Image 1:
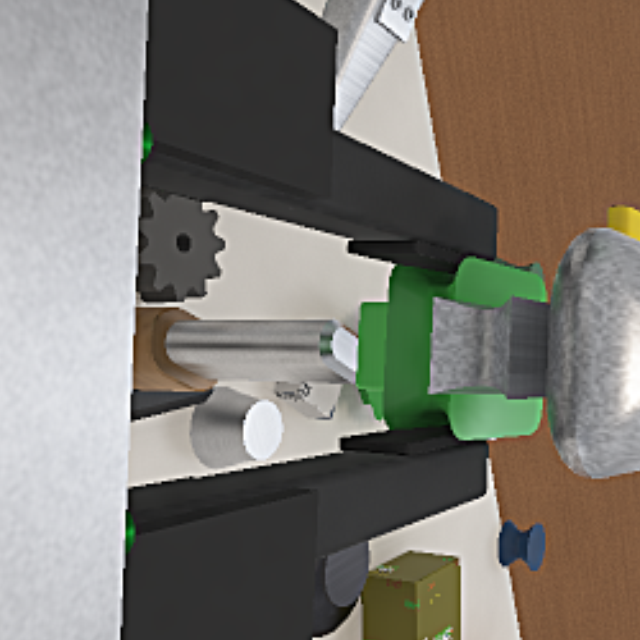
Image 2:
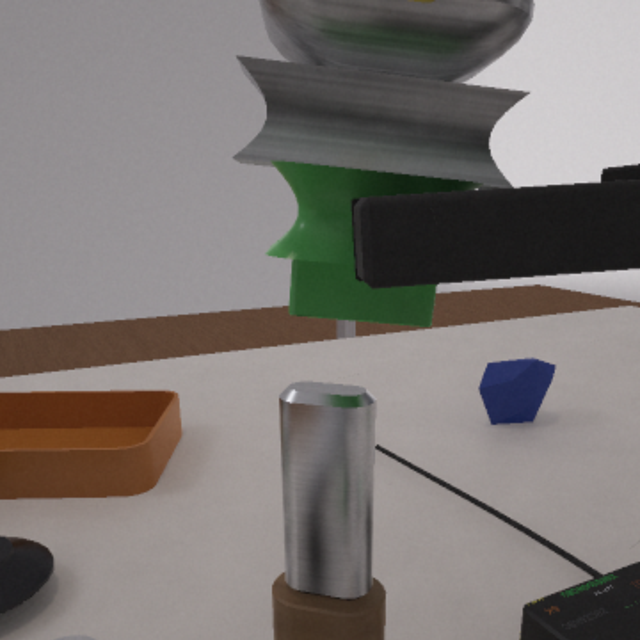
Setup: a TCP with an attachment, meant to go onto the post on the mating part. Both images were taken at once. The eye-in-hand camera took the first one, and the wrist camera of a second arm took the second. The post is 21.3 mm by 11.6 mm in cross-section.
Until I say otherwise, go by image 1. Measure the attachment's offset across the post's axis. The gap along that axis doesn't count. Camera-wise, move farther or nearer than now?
Farther
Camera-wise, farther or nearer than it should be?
Nearer
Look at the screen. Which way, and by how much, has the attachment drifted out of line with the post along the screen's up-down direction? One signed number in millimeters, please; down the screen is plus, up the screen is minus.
-1 mm
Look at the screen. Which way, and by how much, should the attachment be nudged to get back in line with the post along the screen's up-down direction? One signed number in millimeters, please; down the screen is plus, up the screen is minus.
+1 mm
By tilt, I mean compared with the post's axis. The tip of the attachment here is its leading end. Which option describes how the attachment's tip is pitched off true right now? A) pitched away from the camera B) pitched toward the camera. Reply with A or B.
A
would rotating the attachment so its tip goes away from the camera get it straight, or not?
no
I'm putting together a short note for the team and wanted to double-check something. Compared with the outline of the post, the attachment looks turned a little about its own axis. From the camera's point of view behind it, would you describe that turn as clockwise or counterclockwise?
Counterclockwise
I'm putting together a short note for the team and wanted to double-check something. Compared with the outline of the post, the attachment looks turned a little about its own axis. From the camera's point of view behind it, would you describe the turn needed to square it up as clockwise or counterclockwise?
Clockwise
